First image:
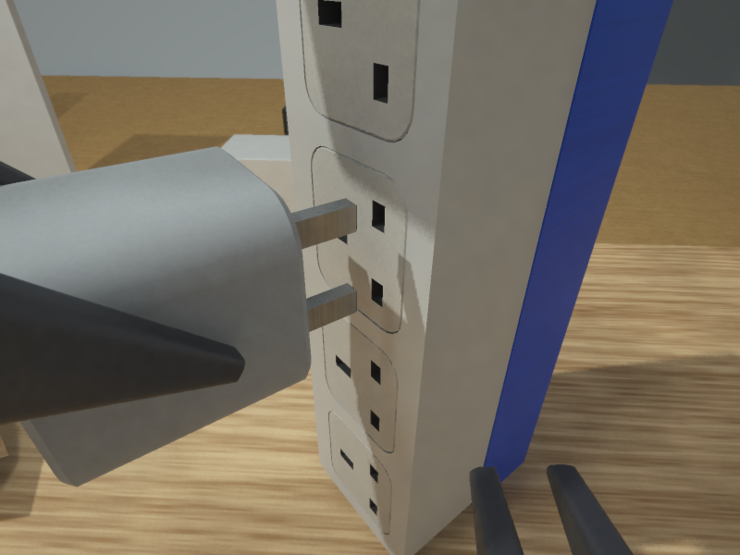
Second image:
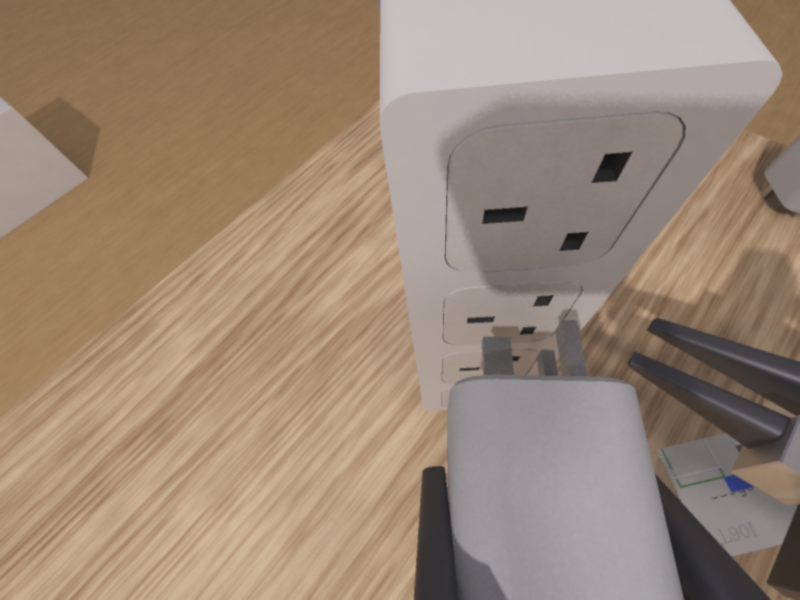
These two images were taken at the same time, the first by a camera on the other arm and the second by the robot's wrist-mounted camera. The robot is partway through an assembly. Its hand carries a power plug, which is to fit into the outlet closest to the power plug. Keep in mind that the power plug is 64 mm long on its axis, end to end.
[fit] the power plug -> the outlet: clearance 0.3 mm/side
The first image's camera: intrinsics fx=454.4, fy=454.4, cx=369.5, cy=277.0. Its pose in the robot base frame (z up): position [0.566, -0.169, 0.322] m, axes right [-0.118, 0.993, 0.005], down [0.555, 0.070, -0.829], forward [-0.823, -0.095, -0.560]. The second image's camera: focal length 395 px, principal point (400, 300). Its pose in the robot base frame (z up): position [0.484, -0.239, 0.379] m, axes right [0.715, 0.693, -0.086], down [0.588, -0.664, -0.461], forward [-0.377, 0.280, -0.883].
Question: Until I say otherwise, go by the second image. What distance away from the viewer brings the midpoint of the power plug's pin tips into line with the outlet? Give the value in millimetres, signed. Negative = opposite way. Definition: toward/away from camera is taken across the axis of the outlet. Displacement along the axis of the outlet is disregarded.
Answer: +4.0
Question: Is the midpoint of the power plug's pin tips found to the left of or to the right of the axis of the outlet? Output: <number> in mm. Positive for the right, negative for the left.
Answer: +4.0
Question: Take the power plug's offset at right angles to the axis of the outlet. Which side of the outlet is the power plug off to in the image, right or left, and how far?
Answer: Right, 4.0 mm
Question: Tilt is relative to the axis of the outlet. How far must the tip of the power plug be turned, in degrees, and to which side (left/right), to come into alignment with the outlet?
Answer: 3.7 degrees, left
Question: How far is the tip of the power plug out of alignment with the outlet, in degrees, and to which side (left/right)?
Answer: 3.7 degrees, right
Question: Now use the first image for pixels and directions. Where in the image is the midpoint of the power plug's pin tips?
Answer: (331, 240)
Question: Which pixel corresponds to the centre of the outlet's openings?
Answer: (354, 241)
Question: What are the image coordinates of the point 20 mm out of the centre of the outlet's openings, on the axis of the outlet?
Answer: (287, 267)
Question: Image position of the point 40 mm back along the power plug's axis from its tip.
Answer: (158, 296)
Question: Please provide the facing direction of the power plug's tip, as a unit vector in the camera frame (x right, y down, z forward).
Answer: [0.82, -0.32, 0.47]
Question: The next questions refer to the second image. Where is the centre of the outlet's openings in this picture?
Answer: (504, 318)
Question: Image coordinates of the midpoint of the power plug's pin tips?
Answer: (521, 338)
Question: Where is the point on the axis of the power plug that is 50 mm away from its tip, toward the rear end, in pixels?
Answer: (541, 535)
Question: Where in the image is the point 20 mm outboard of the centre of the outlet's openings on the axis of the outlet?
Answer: (514, 380)
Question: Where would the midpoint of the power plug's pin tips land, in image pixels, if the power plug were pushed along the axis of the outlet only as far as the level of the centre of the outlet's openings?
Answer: (516, 311)
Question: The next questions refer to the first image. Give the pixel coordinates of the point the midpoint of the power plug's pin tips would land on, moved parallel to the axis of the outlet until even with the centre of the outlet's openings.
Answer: (361, 229)
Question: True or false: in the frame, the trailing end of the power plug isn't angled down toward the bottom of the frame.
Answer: True
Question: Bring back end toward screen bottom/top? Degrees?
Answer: Toward screen bottom, 2.1°
